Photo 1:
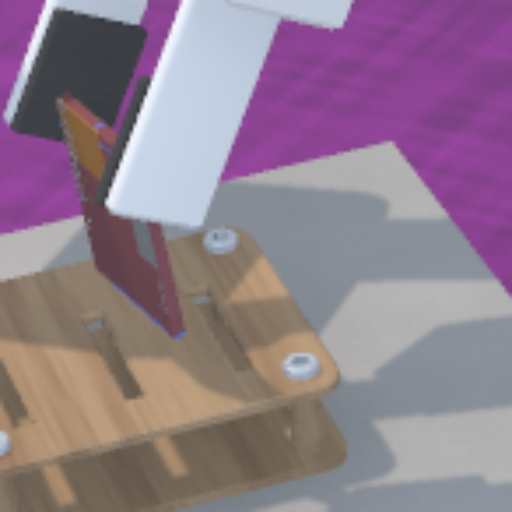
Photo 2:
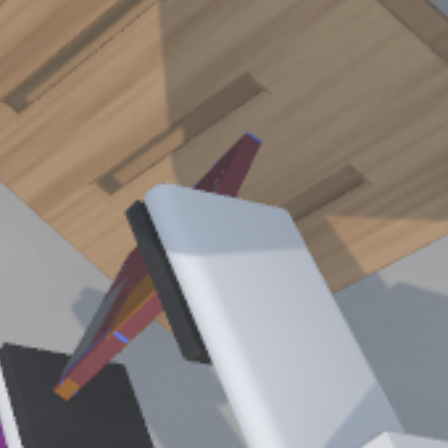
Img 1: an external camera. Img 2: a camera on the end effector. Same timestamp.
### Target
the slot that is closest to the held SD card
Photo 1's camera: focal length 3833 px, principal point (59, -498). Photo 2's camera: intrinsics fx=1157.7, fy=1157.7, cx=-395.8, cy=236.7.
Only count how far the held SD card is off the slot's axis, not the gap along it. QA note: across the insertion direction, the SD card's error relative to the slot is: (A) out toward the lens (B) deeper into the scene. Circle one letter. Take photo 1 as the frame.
B

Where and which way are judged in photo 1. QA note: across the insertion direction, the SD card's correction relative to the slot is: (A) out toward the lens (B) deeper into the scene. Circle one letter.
A

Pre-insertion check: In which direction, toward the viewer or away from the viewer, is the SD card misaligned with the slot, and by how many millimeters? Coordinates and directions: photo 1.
Away from the viewer, 0.7 mm

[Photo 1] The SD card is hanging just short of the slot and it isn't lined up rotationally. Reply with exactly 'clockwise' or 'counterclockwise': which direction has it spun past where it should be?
counterclockwise

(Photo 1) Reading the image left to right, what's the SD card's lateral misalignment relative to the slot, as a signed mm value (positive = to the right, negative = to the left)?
+5.0 mm

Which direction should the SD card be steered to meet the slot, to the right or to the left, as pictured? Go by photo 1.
It should be steered to the left.

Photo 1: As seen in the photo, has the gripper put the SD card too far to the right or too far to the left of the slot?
It has put it too far to the right.

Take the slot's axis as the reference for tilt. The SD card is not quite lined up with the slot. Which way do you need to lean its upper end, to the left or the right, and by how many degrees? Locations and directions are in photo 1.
To the right, 5°

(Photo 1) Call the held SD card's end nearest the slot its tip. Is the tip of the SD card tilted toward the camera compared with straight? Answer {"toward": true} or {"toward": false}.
{"toward": false}
